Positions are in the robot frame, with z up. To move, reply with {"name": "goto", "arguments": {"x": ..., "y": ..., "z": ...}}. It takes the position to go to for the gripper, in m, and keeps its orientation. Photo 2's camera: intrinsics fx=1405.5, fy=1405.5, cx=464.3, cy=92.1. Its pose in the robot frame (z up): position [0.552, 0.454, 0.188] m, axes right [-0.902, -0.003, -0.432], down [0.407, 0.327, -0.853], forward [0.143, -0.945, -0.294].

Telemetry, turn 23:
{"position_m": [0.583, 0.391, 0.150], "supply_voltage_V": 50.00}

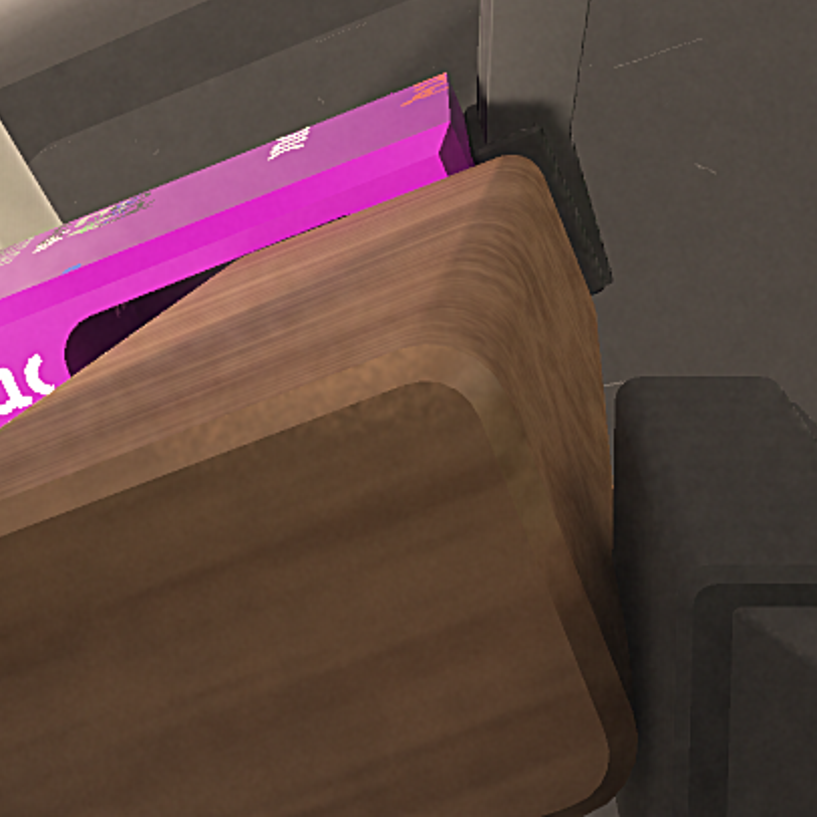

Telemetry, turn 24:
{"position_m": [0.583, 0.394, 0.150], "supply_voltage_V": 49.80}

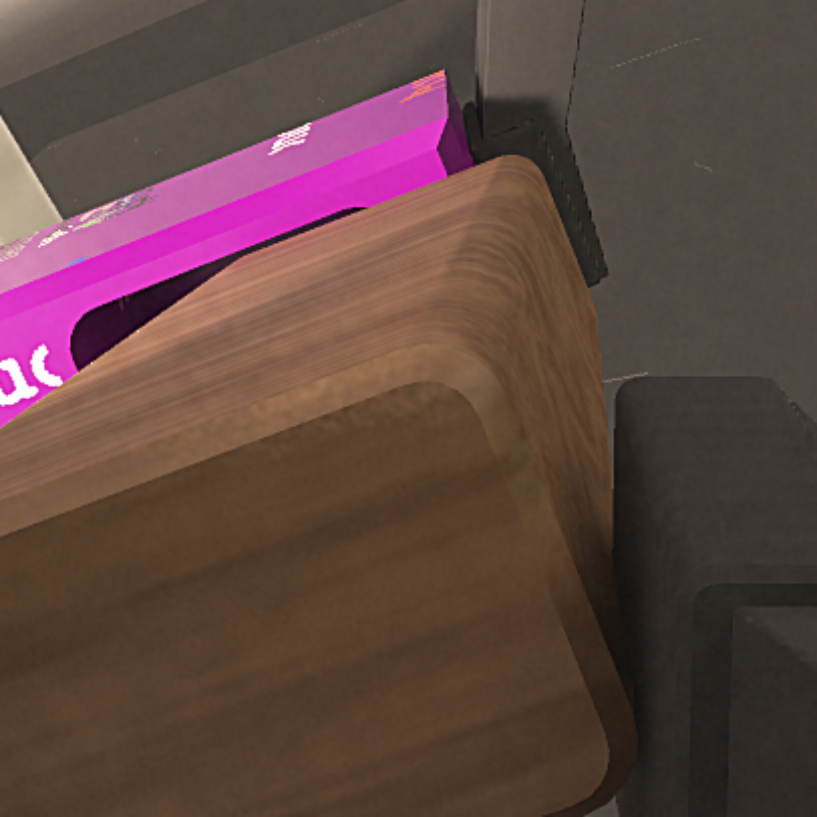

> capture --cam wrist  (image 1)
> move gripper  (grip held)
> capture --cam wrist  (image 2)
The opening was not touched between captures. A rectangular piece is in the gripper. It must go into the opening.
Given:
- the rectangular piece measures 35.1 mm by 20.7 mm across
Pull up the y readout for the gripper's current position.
0.394

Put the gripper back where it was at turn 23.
{"name": "goto", "arguments": {"x": 0.583, "y": 0.391, "z": 0.150}}
